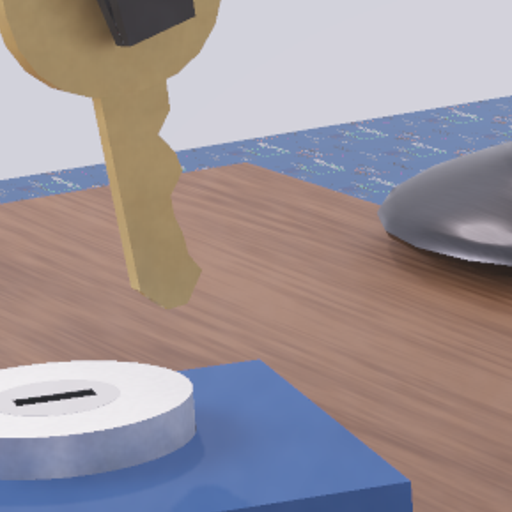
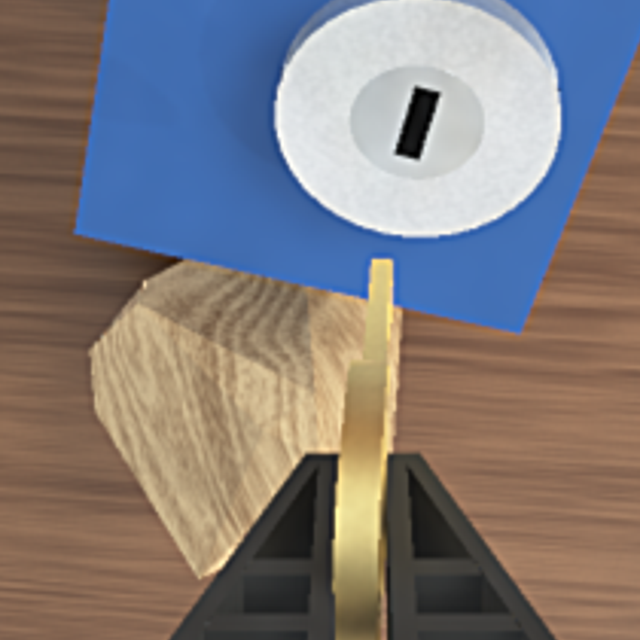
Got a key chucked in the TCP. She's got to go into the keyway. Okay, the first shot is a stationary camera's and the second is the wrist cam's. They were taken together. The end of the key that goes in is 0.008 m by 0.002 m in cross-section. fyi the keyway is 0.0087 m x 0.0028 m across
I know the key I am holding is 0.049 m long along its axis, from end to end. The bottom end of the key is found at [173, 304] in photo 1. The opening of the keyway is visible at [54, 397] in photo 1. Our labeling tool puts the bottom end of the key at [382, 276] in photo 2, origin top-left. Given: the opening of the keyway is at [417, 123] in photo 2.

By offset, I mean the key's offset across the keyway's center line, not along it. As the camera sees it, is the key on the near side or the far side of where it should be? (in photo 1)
the far side
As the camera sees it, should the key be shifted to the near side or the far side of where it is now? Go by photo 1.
the near side
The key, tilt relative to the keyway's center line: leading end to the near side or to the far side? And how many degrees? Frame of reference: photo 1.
Far side, 2°
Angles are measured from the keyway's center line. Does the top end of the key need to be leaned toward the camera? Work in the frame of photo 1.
No
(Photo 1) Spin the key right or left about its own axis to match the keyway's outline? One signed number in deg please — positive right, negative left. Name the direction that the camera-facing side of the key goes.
-13
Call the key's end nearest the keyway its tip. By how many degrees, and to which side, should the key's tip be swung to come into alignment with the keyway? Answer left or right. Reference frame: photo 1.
6 degrees, left
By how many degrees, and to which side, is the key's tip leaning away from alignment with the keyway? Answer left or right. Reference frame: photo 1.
6 degrees, right
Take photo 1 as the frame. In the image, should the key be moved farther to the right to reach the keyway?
No
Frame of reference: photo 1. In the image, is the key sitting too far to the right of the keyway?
Yes
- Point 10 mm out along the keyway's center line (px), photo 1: [45, 307]
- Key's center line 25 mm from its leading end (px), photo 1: [127, 79]
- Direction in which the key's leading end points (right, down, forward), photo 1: [0.14, 0.91, 0.39]
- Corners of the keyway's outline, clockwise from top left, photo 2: [414, 85], [441, 92], [419, 160], [393, 154]
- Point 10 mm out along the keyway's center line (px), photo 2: [413, 180]
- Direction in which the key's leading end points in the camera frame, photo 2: [0.05, -0.44, 0.89]
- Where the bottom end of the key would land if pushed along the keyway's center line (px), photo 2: [386, 227]
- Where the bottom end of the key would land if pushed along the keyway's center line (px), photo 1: [180, 379]
